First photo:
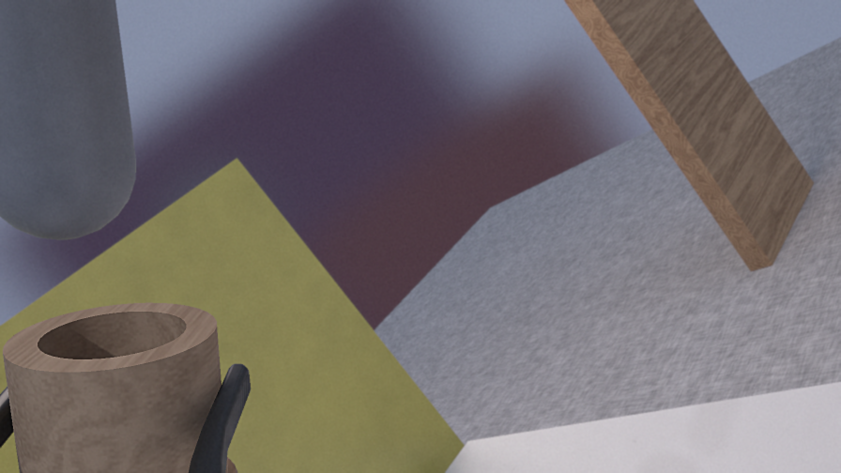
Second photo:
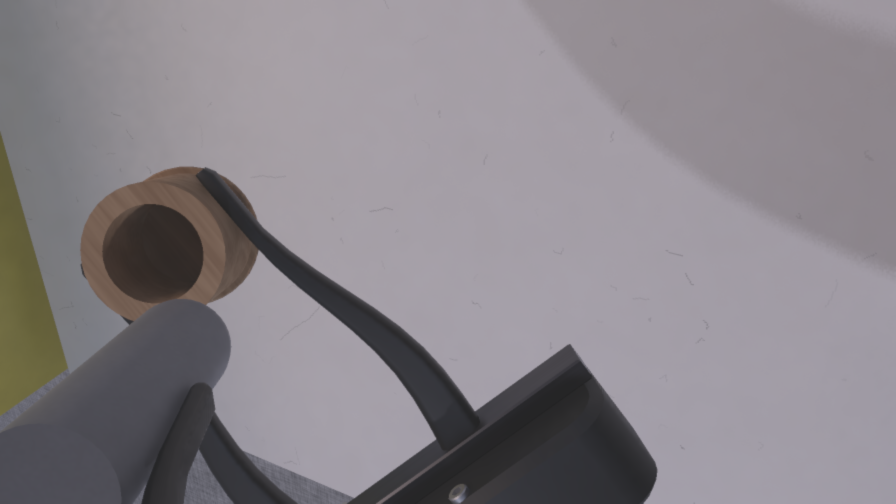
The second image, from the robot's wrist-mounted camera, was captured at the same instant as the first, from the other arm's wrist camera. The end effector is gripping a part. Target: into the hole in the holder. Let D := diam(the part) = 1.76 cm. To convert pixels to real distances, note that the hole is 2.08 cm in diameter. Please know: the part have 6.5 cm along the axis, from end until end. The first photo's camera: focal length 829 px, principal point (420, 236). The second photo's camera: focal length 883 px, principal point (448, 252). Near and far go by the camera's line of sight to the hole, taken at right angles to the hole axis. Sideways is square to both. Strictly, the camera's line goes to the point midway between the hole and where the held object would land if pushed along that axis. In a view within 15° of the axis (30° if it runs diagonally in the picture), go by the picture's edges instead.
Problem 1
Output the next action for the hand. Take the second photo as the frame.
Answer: Tilt the part's tail end 2° up in the image, pivoting on its leading end. Shift the part 13 mm left and 12 mm up in the image. Then slide it straight in.
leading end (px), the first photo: (69, 236)
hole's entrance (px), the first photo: (114, 333)
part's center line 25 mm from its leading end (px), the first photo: (37, 25)
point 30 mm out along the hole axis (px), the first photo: (92, 130)
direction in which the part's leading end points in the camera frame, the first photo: [0.04, 0.96, 0.26]
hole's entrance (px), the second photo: (152, 254)
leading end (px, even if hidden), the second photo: (193, 334)
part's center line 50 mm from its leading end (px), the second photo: (92, 443)
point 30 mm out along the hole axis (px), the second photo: (96, 281)
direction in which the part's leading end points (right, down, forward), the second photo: [-0.02, -0.20, 0.98]
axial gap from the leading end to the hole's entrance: 19 mm
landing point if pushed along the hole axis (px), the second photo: (218, 312)
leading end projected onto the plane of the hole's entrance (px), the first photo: (86, 379)
